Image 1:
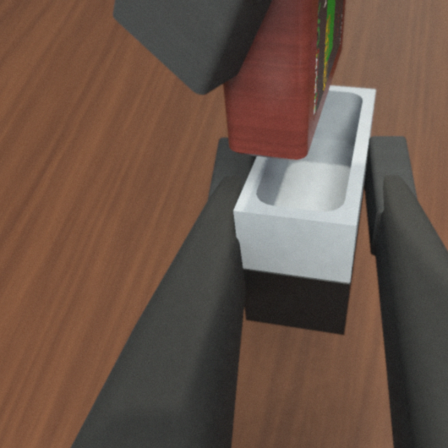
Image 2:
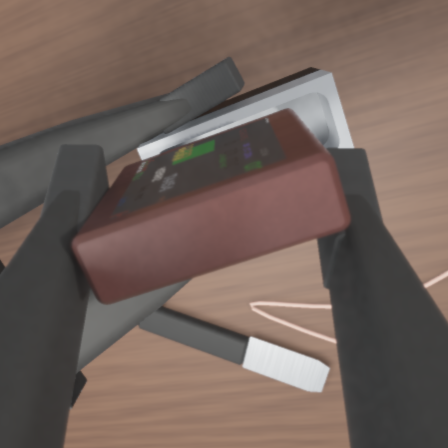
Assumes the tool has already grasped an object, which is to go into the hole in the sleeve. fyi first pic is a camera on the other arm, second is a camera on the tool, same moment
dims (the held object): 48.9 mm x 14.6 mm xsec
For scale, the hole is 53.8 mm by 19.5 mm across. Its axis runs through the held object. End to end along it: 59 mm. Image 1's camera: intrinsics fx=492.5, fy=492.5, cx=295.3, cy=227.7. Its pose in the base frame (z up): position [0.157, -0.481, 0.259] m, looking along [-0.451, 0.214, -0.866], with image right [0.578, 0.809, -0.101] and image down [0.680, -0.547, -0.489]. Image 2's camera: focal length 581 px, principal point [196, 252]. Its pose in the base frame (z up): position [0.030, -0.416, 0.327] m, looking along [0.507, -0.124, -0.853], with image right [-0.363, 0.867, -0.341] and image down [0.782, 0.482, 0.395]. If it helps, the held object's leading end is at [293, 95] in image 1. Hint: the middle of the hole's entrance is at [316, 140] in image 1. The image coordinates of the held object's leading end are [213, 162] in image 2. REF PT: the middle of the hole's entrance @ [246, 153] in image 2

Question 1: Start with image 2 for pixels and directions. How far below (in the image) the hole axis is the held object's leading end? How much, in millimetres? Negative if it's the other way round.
-0.4

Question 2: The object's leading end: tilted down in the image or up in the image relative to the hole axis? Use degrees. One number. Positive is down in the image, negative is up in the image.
-1

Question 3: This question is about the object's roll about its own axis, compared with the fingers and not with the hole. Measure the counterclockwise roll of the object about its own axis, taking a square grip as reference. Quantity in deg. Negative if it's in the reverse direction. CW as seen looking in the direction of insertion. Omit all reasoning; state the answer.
21

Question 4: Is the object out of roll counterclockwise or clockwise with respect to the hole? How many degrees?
Clockwise, 1 degree

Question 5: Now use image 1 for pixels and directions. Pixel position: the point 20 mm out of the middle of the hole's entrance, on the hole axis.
[318, 63]

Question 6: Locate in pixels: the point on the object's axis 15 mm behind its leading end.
[294, 25]

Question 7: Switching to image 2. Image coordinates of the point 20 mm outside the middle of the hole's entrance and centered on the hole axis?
[250, 166]

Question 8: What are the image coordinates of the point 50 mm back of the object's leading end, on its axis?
[209, 219]

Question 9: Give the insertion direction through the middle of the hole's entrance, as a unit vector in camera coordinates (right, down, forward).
[0.03, -0.34, 0.94]

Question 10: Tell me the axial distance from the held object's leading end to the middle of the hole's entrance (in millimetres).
16.4 mm

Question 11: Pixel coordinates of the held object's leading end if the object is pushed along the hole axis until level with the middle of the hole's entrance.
[213, 151]

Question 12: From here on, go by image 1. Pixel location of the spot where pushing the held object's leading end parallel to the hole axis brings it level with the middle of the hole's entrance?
[293, 158]
